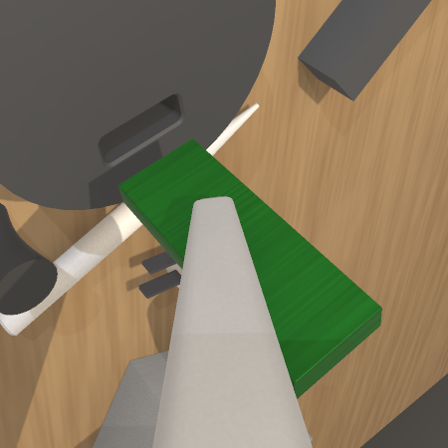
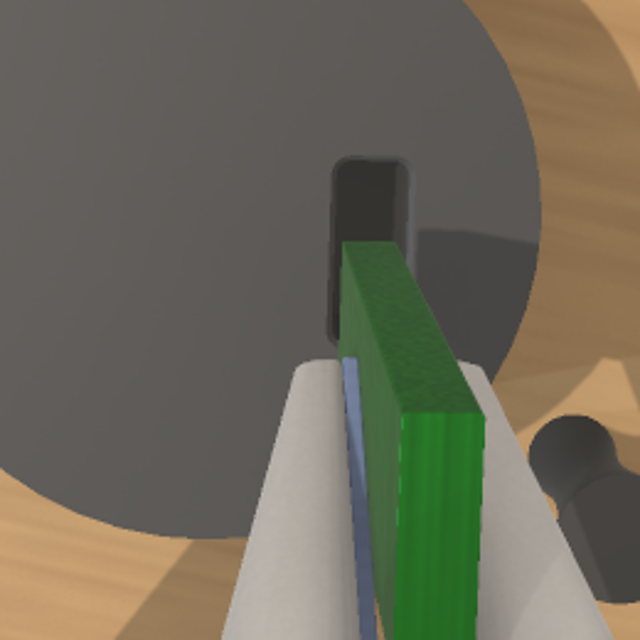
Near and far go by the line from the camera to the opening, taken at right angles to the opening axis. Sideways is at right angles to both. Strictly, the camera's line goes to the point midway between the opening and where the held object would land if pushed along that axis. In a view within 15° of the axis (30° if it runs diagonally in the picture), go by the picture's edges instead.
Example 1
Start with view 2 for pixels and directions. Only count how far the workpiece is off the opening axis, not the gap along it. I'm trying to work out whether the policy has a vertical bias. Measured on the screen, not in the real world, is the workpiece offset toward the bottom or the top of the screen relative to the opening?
Bottom

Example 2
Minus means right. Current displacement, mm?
2.0 mm

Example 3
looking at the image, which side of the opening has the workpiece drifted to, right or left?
left

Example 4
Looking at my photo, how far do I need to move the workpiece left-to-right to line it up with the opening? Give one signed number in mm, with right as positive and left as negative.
+2.0 mm
